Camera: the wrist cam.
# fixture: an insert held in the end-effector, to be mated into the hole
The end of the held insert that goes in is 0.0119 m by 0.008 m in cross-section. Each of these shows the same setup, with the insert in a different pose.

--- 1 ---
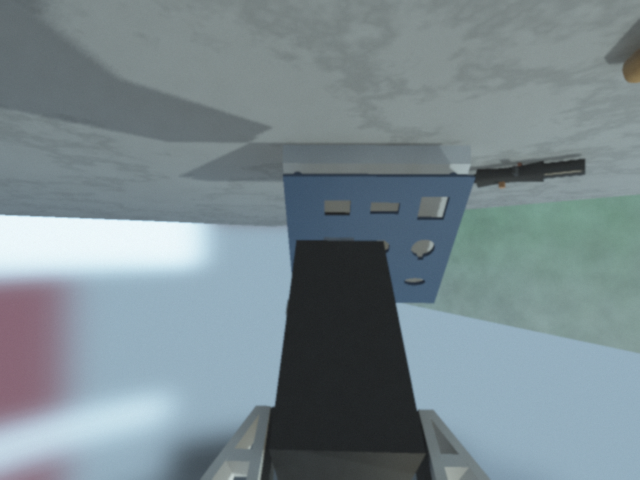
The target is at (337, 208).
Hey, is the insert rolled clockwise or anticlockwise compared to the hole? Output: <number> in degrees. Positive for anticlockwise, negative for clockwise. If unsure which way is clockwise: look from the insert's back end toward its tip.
0
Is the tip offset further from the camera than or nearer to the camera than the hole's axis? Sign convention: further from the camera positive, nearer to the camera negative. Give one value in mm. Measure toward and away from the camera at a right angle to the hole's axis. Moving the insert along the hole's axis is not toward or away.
0.0
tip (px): (338, 244)
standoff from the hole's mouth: 26.6 mm

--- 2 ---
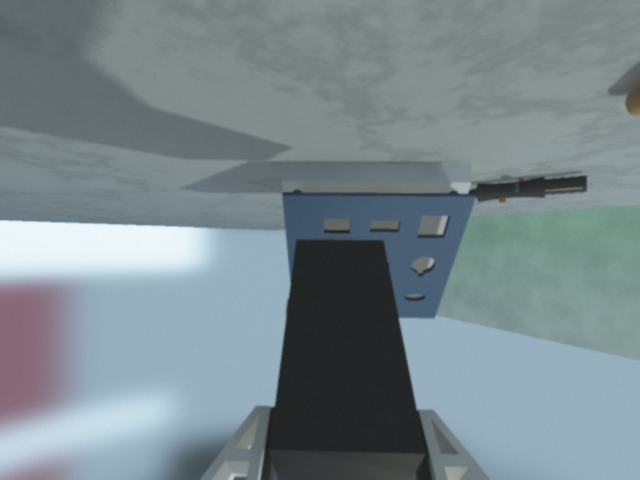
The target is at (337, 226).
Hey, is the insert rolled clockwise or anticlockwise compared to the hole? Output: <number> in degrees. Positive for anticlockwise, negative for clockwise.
0
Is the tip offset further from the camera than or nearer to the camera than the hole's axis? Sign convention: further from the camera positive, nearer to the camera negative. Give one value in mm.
-6.2
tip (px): (338, 243)
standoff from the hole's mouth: 20.4 mm

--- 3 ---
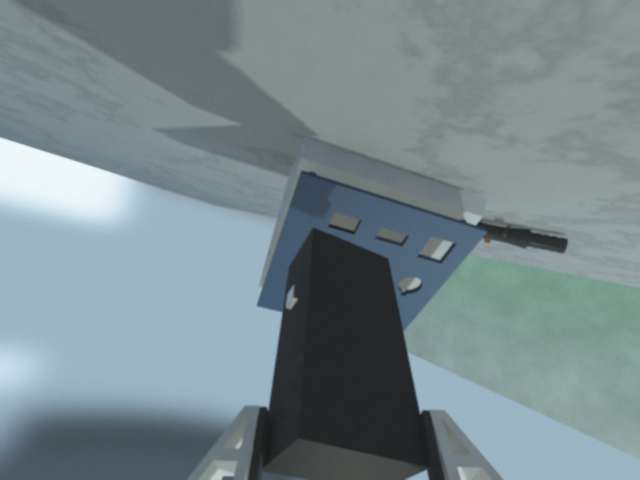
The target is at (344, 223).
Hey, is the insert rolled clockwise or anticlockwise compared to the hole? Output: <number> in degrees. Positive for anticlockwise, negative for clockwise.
-8
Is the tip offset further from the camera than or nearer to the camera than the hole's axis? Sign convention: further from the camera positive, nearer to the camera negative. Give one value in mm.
+2.6
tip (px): (337, 244)
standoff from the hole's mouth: 10.9 mm

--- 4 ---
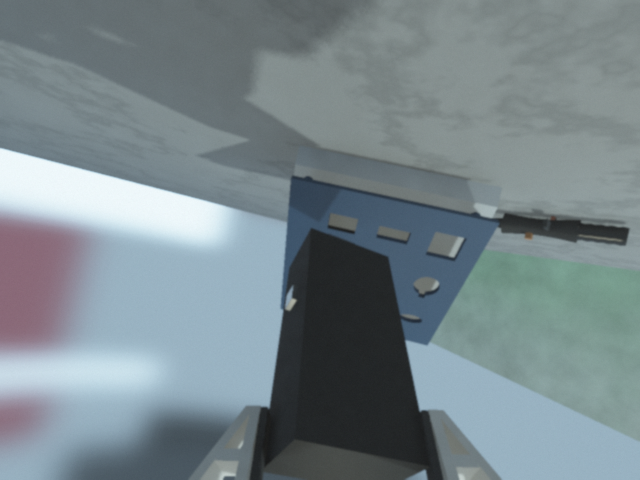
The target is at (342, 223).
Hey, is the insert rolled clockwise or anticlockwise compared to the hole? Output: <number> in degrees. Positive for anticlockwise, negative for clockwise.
-17
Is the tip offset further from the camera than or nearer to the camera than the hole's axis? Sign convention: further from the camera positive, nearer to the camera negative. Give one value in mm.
+1.7
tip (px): (337, 244)
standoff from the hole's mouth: 12.6 mm

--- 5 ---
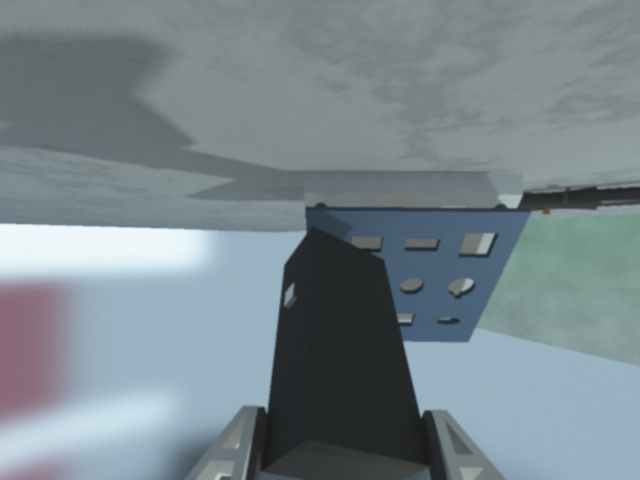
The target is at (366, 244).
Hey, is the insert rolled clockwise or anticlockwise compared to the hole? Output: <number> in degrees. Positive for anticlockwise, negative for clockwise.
-31
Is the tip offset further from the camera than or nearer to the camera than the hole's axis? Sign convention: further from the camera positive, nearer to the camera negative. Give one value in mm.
-1.8
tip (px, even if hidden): (332, 244)
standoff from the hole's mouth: 0.4 mm

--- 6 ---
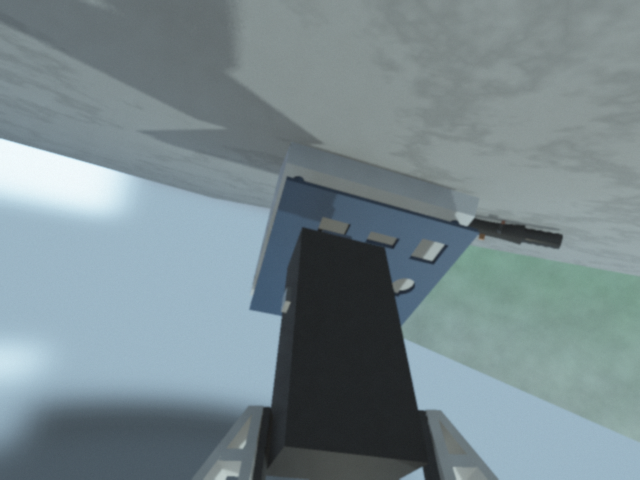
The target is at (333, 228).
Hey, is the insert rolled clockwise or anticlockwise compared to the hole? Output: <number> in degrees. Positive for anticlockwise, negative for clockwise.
0
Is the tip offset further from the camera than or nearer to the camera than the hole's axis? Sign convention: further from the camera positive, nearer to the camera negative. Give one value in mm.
0.0
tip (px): (334, 239)
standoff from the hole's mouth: 7.2 mm

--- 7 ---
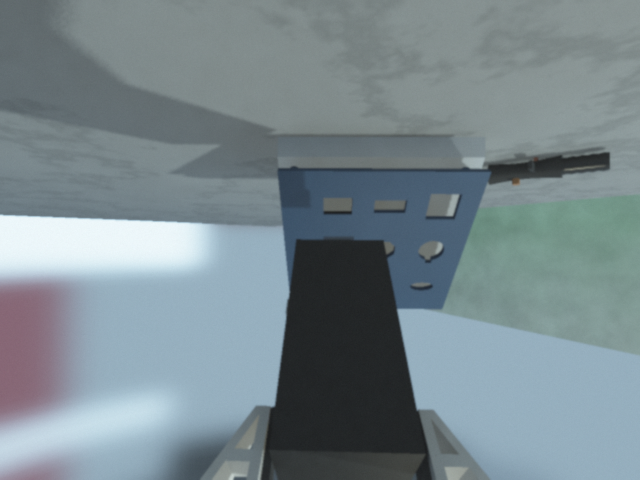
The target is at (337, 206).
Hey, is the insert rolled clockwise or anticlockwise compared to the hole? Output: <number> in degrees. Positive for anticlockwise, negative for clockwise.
0
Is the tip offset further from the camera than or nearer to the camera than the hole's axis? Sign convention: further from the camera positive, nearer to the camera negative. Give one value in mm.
+7.9
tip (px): (338, 243)
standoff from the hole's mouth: 15.3 mm

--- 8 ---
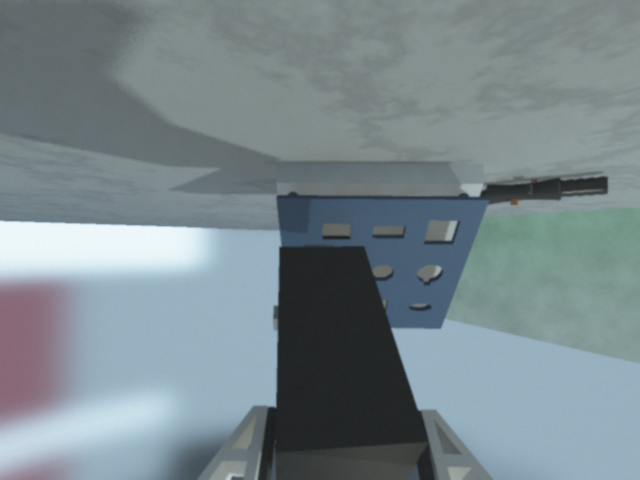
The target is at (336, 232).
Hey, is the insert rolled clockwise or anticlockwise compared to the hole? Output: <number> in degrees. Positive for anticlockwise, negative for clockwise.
-4
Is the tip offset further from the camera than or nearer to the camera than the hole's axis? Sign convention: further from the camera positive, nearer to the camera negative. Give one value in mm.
+3.1
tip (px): (318, 251)
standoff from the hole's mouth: 9.4 mm
